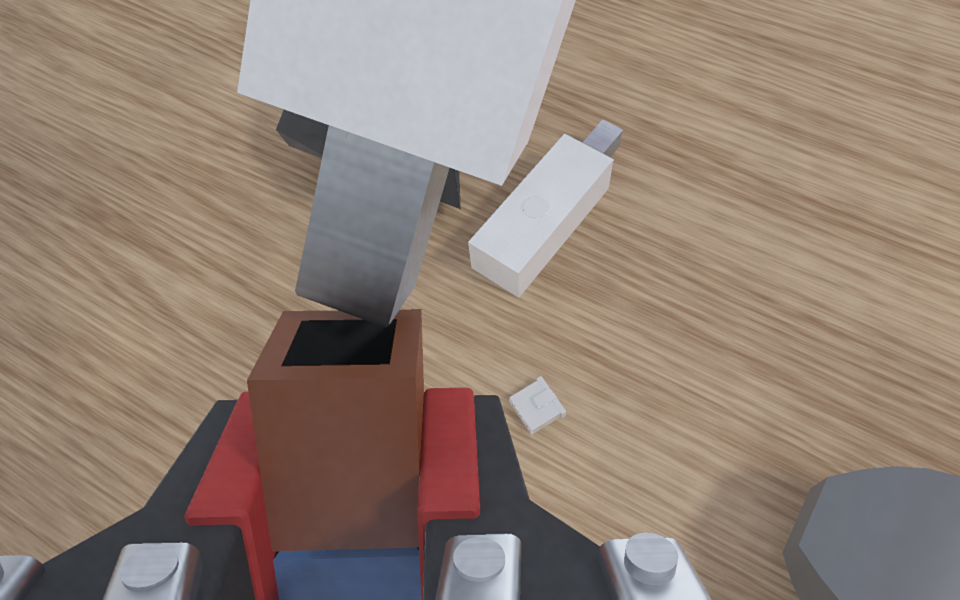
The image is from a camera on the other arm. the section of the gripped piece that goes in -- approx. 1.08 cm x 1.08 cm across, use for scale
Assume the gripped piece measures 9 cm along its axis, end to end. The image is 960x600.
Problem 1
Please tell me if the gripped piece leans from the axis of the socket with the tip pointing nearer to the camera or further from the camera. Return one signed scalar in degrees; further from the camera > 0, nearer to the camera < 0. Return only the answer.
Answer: 6

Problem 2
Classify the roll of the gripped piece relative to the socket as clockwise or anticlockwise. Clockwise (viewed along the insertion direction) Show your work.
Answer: Across its tip, its midline runs from [315, 278] to [399, 308]
Matched to the socket, that would run from [312, 282] to [400, 304]
So it's rolled about 12° clockwise
Answer: clockwise

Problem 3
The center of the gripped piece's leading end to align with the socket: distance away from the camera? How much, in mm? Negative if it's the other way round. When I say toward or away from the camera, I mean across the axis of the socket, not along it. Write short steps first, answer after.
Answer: Tip at [357, 293], socket at [343, 341]
Gap along the axis ≈ 3.2 mm
Pushed straight in, it lands at [359, 318]
Its miss has a component of 20.8 px further from the camera
Scale that way ≈ 3.82 px/mm
Offset = 20.8 / 3.82 = 5.4 mm
Answer: -5.4

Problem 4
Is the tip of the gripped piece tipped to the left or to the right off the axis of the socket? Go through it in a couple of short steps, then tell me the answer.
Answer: Tip at [357, 293]
20 mm back along its center line: [399, 124]
If it were straight, that would be at [344, 114]
The difference has a component of 53.3 px to the right
At about 9.83 px/mm, that's 53.3 / 9.83 = 5.4 mm
Its back end leans asin(5.4 / 20) = 16° that way, so its tip points to the left
Answer: left

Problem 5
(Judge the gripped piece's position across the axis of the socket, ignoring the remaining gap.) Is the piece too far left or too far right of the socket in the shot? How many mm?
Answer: Right, 2.0 mm

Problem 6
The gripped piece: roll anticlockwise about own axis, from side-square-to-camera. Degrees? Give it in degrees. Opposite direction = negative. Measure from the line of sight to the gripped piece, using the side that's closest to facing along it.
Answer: -13
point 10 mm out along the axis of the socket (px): [335, 254]
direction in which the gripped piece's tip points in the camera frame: [-0.29, 0.86, 0.43]
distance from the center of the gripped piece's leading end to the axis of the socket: 5.8 mm
